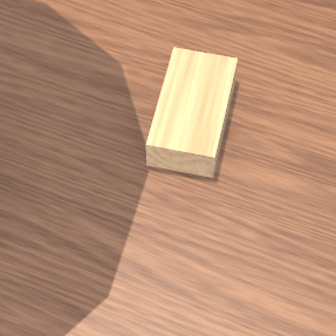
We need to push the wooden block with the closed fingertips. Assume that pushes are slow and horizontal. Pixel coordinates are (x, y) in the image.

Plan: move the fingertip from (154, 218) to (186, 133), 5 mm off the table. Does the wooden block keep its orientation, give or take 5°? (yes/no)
yes
